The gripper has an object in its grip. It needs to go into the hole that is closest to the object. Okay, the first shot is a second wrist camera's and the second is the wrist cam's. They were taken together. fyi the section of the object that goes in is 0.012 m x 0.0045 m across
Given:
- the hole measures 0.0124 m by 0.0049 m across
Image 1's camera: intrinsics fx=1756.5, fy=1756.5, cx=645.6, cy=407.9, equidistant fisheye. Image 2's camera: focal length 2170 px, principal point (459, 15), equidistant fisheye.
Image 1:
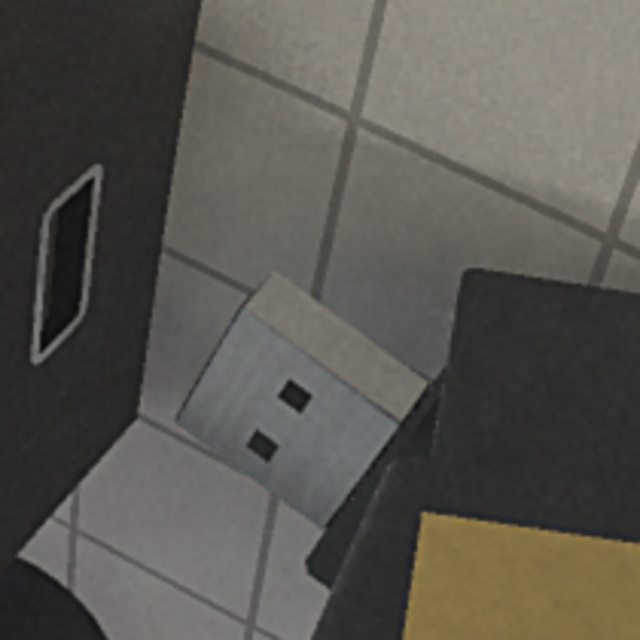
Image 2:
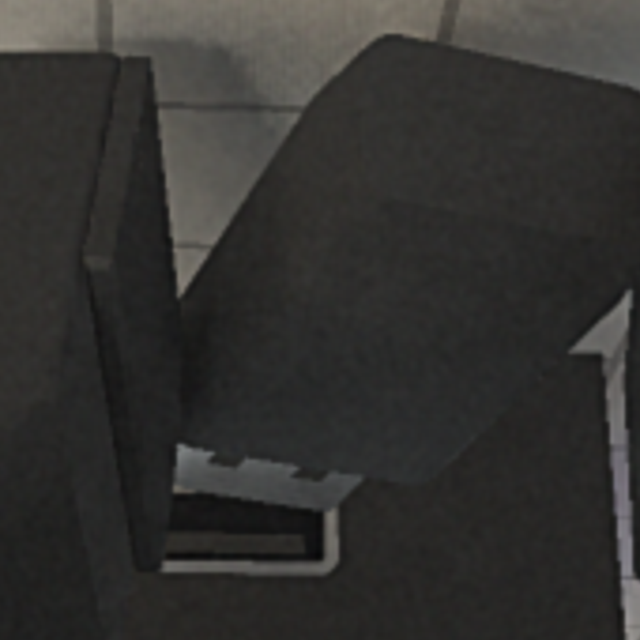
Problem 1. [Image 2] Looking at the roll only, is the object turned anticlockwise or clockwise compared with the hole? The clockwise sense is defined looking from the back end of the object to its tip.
Clockwise

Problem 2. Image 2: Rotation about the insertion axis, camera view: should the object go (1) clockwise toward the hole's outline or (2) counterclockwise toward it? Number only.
2

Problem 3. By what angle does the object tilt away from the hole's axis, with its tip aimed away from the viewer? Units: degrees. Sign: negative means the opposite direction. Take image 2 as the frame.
-3.4

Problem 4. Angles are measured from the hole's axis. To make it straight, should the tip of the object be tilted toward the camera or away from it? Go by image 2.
The tip should be tilted 3.4° away from the camera.

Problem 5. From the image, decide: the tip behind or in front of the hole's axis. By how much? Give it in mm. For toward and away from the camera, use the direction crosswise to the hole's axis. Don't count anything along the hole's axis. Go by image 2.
Behind, 0.1 mm

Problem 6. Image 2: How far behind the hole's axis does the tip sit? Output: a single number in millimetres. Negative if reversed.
0.1

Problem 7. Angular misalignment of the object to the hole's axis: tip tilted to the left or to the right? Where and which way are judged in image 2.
Left

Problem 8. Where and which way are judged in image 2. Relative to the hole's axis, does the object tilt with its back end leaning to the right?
Yes

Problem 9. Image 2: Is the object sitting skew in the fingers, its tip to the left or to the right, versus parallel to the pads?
Left
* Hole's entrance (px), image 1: (65, 266)
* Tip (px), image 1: (221, 346)
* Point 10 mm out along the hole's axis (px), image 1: (195, 336)
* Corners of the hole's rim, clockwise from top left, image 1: (49, 213), (95, 172), (79, 314), (37, 356)
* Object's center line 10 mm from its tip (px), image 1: (350, 441)
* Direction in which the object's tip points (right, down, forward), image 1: [-0.80, -0.59, -0.12]
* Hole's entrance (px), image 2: (233, 526)
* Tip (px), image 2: (241, 465)
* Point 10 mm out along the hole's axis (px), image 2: (241, 477)
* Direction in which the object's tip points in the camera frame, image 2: [-0.38, 0.52, 0.77]
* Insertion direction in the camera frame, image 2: [-0.15, 0.53, 0.84]
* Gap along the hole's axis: 11.8 mm
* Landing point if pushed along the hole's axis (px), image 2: (231, 525)
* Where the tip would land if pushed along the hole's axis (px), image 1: (66, 264)

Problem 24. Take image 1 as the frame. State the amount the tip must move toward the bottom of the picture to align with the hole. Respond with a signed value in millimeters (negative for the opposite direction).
0.2
